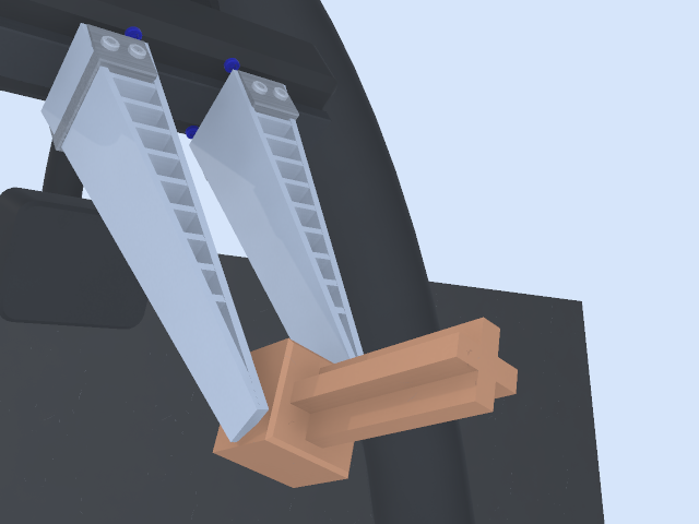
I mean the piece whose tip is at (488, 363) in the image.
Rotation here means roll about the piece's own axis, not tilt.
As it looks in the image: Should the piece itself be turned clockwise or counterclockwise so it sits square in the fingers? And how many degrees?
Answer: counterclockwise, 22°
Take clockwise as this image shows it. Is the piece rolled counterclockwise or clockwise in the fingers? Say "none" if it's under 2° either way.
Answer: clockwise
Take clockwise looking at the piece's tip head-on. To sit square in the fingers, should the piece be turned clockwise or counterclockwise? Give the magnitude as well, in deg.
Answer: counterclockwise, 22°
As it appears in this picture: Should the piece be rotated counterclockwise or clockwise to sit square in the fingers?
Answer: counterclockwise
